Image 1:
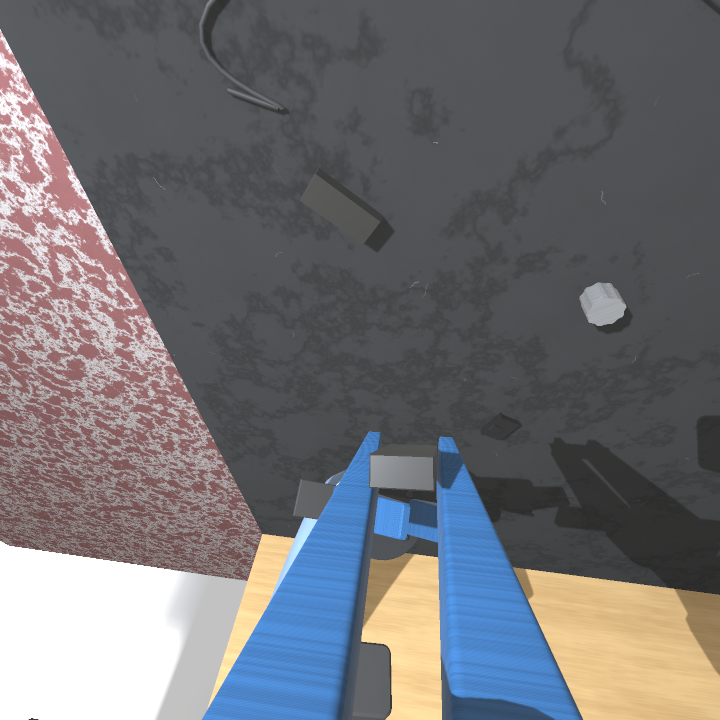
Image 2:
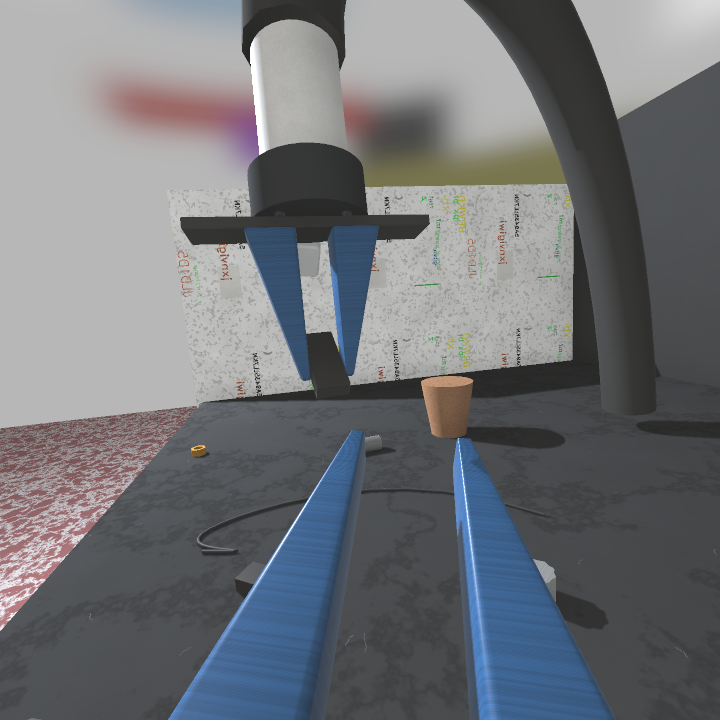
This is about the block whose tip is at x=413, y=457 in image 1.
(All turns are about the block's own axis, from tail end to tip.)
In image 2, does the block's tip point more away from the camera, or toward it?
Toward
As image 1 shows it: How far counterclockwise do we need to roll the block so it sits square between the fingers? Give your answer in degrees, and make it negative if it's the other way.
-3
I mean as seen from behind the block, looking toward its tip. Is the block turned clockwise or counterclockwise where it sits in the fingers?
Counterclockwise
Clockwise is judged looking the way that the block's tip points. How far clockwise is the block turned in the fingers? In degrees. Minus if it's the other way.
-3
